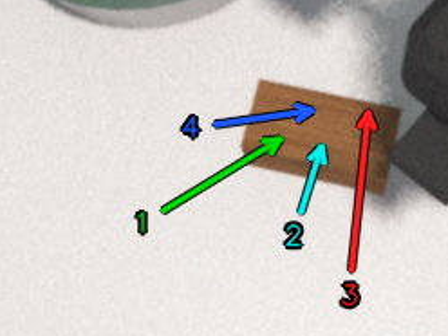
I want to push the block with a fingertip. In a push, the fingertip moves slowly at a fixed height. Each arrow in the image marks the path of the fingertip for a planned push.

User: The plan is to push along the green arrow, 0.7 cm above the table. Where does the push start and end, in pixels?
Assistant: From (163, 210) to (279, 139)

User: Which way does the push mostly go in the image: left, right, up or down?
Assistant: right

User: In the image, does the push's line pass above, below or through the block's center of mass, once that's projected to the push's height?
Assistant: Above it

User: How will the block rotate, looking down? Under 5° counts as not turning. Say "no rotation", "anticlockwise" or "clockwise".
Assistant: clockwise
